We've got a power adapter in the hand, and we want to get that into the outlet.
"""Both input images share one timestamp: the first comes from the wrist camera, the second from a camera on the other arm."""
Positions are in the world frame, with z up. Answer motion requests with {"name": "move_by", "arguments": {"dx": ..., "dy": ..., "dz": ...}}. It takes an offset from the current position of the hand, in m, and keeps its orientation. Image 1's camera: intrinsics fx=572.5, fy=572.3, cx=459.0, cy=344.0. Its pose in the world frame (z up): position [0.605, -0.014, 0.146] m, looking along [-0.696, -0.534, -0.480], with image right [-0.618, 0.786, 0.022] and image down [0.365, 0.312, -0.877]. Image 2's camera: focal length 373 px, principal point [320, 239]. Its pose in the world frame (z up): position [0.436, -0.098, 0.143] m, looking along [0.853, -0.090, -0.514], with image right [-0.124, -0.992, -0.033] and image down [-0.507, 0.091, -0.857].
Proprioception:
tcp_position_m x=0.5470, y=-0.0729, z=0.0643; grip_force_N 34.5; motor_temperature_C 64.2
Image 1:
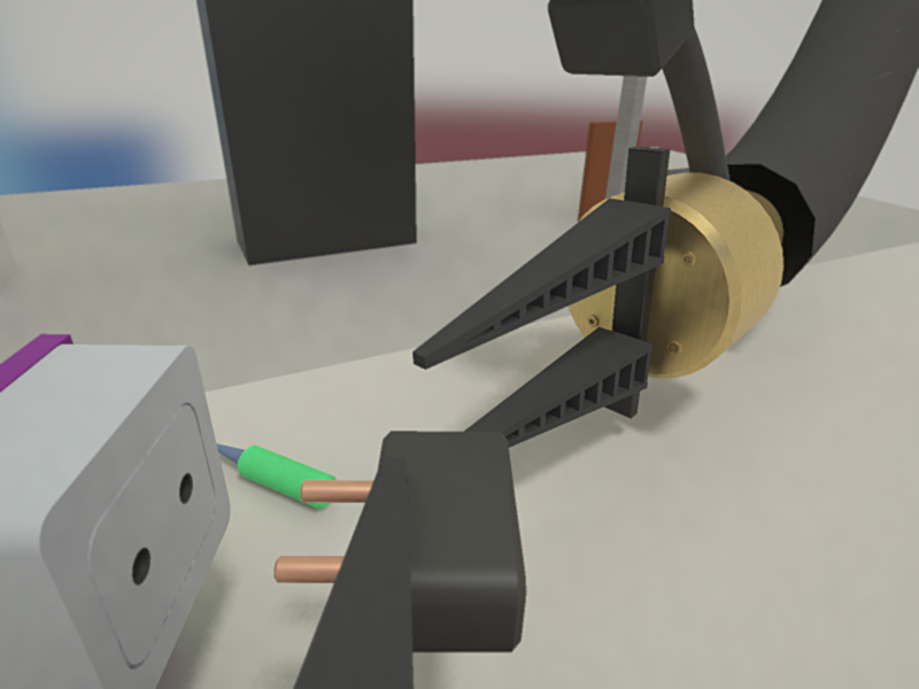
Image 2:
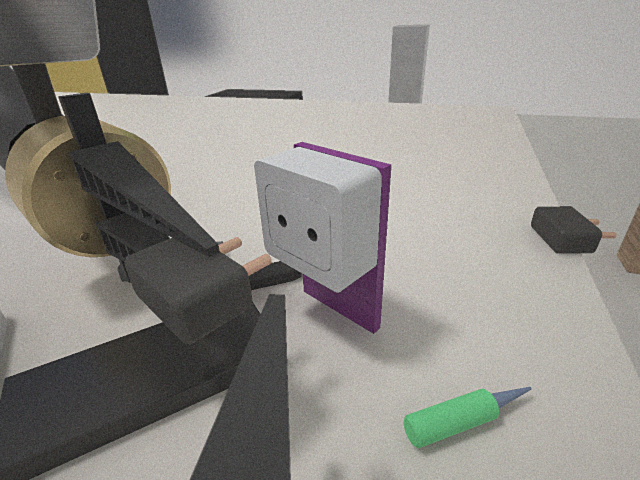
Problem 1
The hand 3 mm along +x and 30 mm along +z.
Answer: {"name": "move_by", "arguments": {"dx": 0.0030, "dy": 0.0000, "dz": 0.0300}}

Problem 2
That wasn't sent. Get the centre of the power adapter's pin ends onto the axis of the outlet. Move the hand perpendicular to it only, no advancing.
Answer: {"name": "move_by", "arguments": {"dx": -0.0003, "dy": -0.0003, "dz": 0.0002}}

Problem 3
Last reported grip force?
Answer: 34.5 N
